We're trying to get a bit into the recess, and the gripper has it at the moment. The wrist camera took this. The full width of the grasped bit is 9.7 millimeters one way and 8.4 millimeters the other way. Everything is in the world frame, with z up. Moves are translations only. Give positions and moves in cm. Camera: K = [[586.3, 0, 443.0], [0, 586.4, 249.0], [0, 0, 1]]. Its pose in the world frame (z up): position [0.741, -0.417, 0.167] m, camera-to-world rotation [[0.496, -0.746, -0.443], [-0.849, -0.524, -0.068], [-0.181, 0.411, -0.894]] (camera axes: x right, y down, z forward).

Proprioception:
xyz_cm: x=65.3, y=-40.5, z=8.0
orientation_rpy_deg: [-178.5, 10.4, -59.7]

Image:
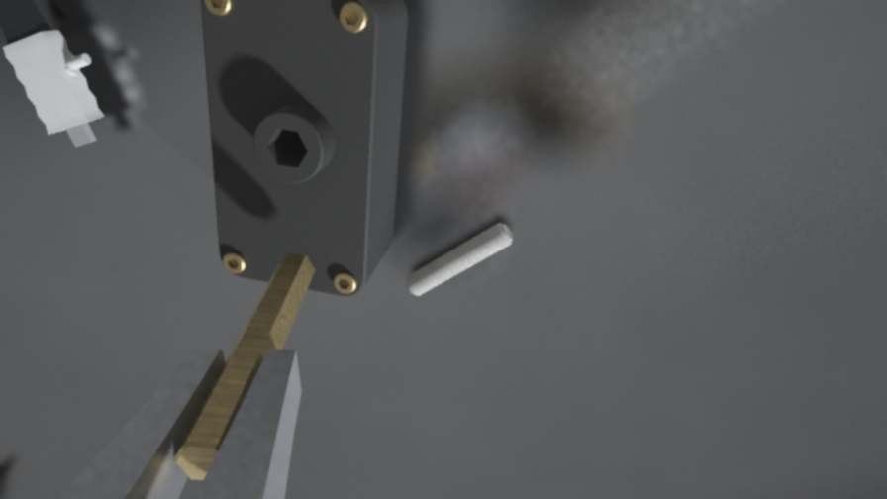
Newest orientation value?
[-178.5, 10.4, -59.7]
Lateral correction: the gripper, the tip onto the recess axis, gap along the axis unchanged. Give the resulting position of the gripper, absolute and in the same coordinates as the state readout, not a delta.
x=68.0, y=-39.0, z=8.0
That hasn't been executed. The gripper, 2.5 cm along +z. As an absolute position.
x=65.3, y=-40.5, z=10.5
